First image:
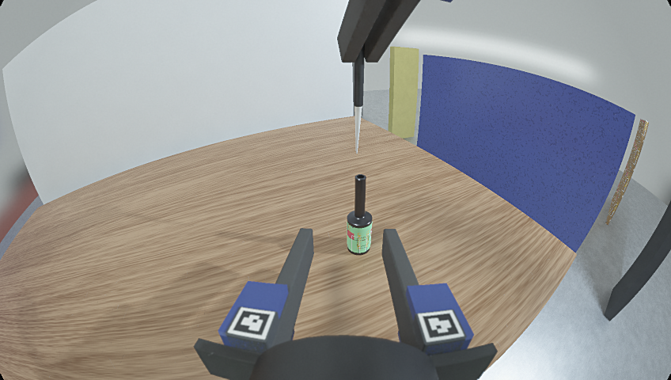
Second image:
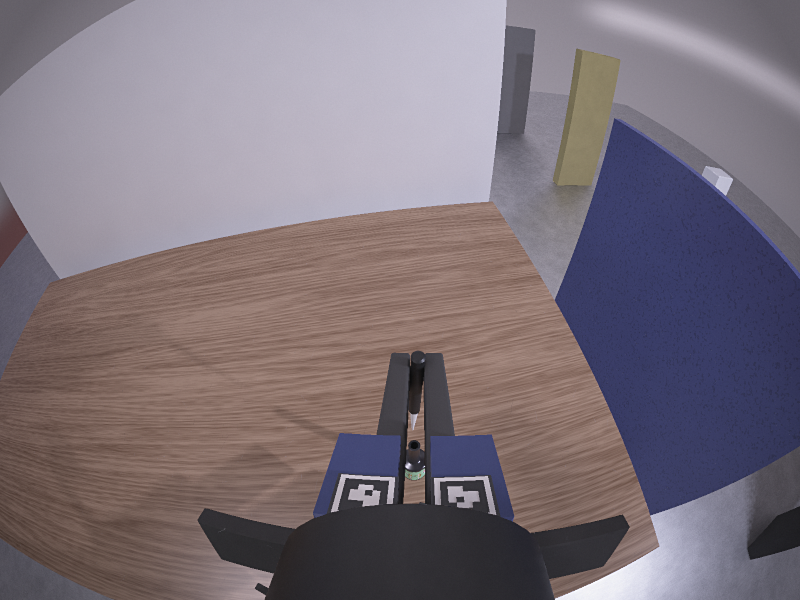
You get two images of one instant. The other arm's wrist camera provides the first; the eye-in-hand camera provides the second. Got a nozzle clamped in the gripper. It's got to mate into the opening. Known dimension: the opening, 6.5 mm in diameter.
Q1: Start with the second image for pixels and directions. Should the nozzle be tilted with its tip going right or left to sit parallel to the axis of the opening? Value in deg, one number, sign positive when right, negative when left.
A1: +2
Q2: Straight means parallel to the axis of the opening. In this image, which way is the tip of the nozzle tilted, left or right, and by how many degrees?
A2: Left, 2 degrees
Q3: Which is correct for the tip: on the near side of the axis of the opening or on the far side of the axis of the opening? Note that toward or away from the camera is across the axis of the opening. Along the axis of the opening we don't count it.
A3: Far side
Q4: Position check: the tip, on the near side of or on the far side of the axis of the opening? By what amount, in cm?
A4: 0.70 cm to the far side
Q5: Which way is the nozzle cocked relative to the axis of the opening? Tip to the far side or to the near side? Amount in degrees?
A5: 1° to the far side
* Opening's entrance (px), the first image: (360, 176)
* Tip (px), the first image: (356, 153)
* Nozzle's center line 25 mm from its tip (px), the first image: (357, 124)
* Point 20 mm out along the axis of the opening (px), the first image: (360, 155)
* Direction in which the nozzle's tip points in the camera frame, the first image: [0.01, 0.83, 0.55]
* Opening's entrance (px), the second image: (414, 445)
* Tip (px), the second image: (412, 429)
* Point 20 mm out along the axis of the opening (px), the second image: (414, 437)
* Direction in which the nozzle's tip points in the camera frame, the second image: [0.01, 0.66, 0.75]
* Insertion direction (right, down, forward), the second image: [0.04, 0.68, 0.74]
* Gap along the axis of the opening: 1.89 cm
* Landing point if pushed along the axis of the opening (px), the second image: (412, 437)
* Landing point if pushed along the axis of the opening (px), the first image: (356, 173)
